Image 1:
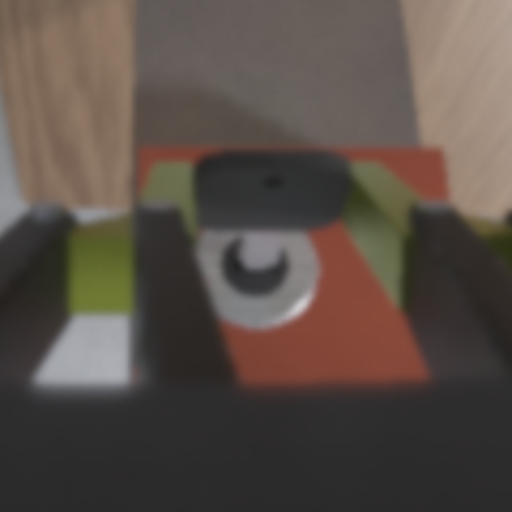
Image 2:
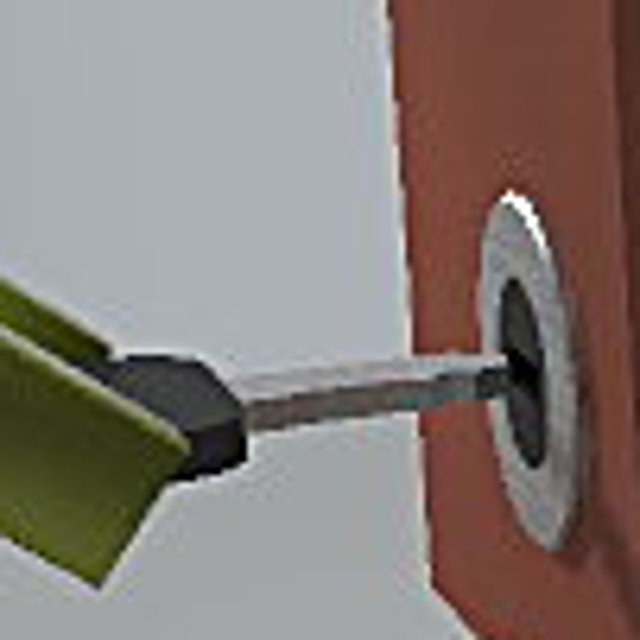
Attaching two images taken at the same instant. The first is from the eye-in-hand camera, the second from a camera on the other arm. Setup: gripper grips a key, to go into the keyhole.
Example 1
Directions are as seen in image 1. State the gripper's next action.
It's lined up and straight, so push it straight in.
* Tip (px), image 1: (255, 263)
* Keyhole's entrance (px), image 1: (254, 265)
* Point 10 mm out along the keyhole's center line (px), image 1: (258, 246)
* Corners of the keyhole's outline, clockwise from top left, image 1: (233, 258), (275, 258), (276, 271), (233, 271)
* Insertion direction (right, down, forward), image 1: [0.00, 0.45, 0.89]
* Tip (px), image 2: (506, 374)
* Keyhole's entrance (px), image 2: (523, 373)
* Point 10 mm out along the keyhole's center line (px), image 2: (388, 389)
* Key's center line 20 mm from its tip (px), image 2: (232, 407)
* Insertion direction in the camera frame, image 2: [0.94, -0.13, 0.32]
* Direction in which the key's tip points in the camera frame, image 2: [0.94, -0.13, 0.32]
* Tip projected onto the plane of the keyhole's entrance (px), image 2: (523, 373)
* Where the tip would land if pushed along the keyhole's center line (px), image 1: (254, 265)
